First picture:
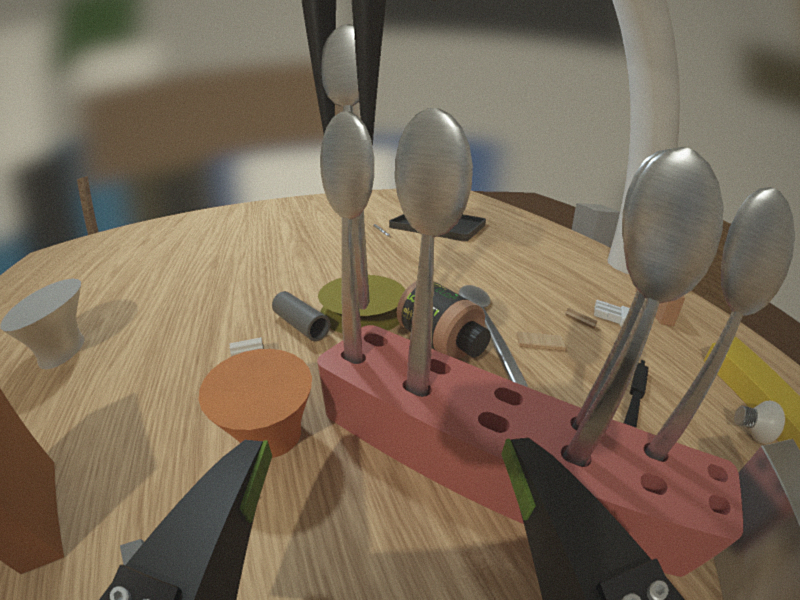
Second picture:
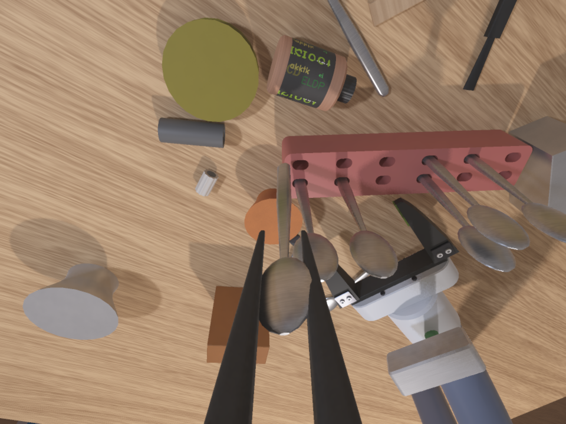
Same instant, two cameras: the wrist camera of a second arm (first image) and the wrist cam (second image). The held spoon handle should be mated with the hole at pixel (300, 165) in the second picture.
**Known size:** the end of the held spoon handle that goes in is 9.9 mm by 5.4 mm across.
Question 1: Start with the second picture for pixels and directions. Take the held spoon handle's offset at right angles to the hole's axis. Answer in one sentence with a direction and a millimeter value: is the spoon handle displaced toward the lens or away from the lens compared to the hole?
It is displaced 8.7 mm toward the lens.
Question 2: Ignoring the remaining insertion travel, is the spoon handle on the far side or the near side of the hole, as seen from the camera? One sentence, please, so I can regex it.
It is on the near side.
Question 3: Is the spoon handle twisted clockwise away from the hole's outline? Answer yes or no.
No
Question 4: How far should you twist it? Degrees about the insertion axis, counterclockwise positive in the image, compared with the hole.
-16
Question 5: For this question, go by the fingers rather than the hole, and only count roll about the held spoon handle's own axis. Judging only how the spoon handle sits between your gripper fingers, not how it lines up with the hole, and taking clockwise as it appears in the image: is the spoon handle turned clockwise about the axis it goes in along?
No
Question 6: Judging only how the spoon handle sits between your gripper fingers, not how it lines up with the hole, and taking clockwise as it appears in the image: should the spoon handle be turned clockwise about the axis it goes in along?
Yes
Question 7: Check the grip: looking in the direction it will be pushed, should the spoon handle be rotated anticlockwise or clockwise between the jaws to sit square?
It should be rotated clockwise between the jaws.
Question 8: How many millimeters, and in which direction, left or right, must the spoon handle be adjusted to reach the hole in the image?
13.2 mm, right
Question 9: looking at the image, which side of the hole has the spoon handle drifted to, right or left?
left
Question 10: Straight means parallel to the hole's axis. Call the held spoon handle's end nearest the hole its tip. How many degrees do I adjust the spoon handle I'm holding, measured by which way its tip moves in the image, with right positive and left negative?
-3°
